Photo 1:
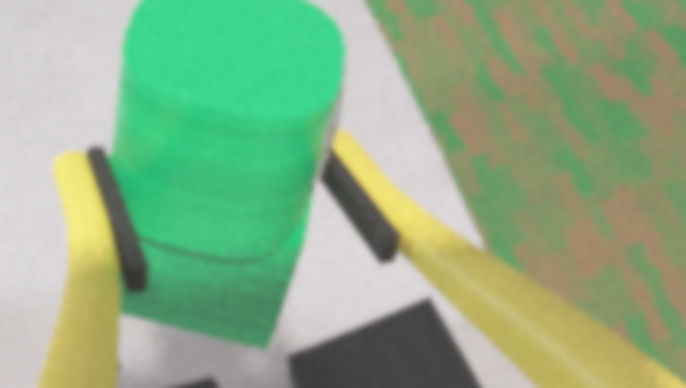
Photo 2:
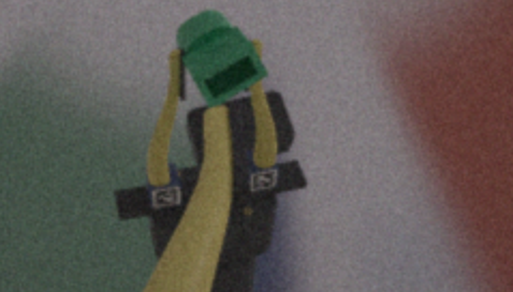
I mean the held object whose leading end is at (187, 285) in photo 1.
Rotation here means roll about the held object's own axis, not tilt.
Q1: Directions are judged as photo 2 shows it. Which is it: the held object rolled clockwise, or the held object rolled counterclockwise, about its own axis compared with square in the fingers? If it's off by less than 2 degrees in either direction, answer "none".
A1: counterclockwise
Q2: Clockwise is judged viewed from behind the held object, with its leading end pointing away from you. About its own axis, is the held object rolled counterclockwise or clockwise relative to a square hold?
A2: clockwise
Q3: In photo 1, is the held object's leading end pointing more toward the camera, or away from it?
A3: away
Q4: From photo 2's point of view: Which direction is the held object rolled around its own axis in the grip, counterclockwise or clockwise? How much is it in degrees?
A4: 25 degrees counterclockwise
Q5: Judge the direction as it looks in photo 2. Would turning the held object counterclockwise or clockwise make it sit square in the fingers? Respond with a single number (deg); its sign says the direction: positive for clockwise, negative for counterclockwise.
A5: 25
